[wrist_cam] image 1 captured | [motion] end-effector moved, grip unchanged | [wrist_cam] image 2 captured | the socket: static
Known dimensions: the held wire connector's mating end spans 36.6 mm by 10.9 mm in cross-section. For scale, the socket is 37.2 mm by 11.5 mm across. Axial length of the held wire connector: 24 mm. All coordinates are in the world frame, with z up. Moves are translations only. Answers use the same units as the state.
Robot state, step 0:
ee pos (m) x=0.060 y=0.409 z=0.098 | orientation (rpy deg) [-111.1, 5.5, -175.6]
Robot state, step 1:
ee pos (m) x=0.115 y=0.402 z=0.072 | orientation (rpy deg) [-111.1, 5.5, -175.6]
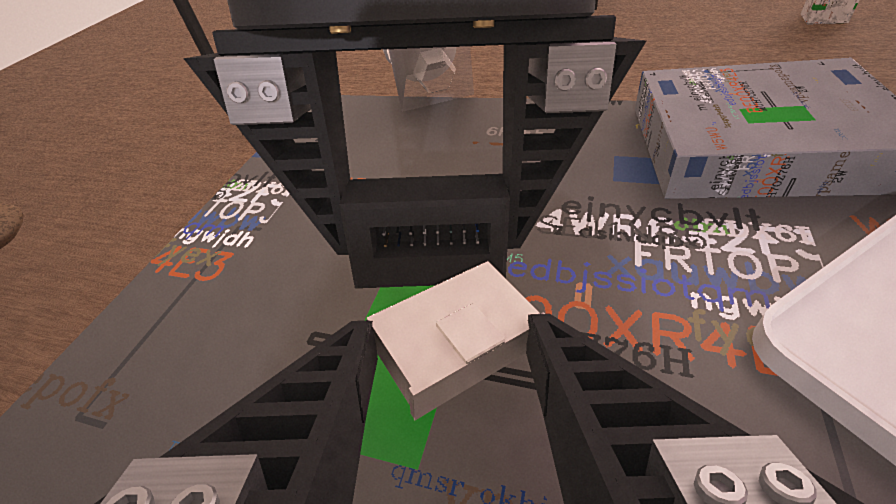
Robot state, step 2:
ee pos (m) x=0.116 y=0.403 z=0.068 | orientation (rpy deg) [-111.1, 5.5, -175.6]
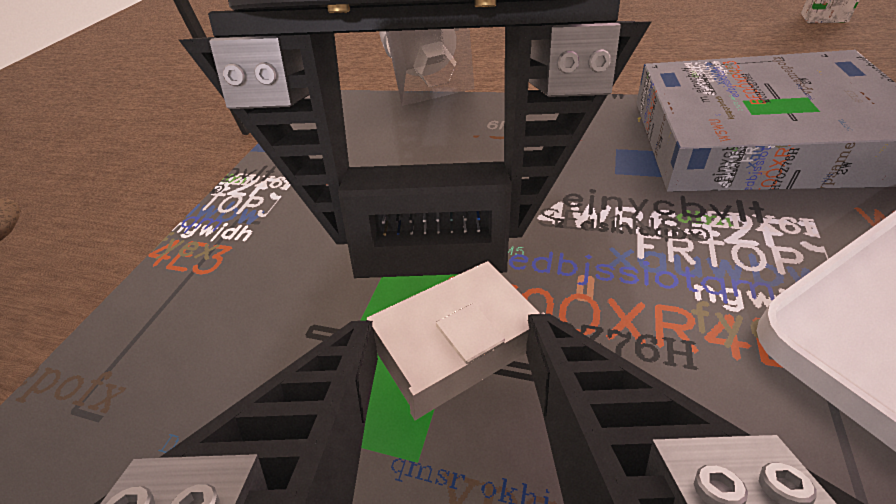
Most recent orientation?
[-111.1, 5.5, -175.6]
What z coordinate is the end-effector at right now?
0.068 m
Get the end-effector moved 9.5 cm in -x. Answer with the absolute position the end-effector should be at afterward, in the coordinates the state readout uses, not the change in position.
x=0.021 y=0.403 z=0.068
